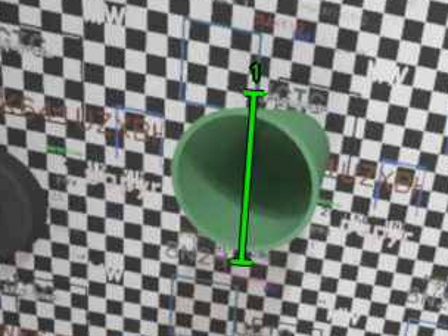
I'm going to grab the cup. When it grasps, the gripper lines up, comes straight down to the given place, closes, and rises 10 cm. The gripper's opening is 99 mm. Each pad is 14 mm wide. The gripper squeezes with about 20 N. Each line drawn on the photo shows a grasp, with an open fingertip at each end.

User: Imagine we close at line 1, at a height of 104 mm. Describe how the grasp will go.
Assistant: It's held firmly, and lifts cleanly.
